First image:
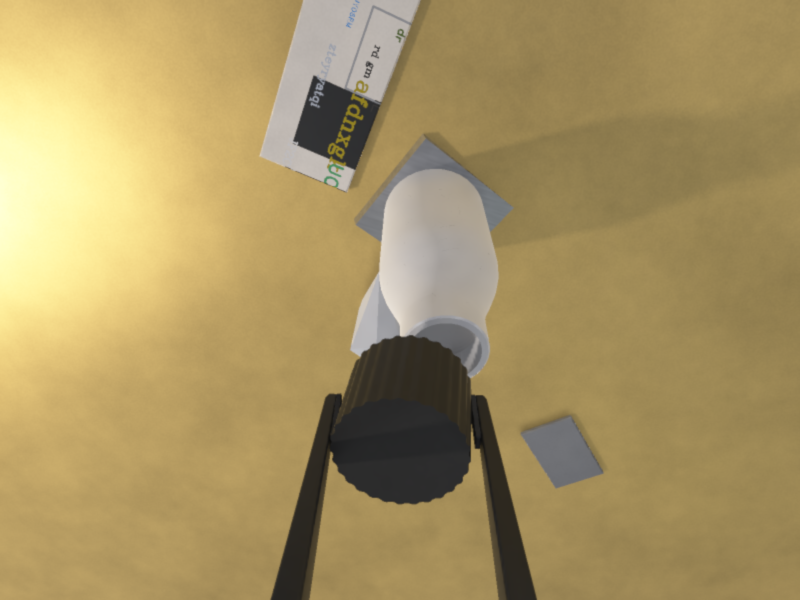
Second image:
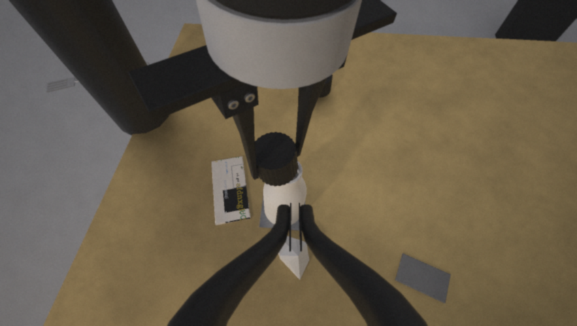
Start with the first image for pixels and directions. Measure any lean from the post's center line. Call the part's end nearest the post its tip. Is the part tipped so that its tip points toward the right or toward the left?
Its tip points toward the right.
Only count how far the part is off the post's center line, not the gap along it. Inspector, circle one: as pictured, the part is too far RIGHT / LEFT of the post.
Left
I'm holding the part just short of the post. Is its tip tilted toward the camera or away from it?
Away from the camera.
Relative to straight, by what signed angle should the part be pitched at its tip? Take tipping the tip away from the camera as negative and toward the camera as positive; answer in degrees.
+6.0°
